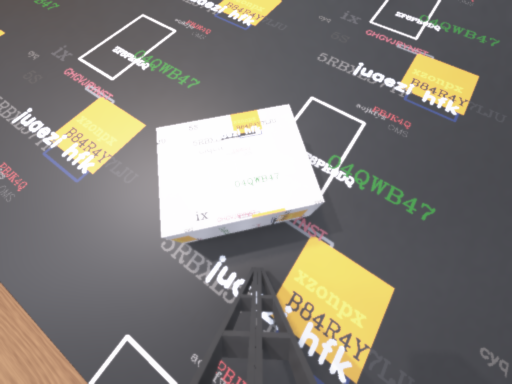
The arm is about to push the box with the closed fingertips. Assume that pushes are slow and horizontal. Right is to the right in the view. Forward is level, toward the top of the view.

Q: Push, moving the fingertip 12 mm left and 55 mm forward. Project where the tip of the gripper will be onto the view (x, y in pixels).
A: (242, 195)

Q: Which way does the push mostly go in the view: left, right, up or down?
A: up

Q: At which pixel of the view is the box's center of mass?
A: (236, 174)

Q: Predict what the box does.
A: It slides along with almost no turn.

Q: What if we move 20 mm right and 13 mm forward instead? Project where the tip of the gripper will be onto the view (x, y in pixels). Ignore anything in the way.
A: (286, 250)

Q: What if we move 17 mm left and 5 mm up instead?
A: (231, 271)
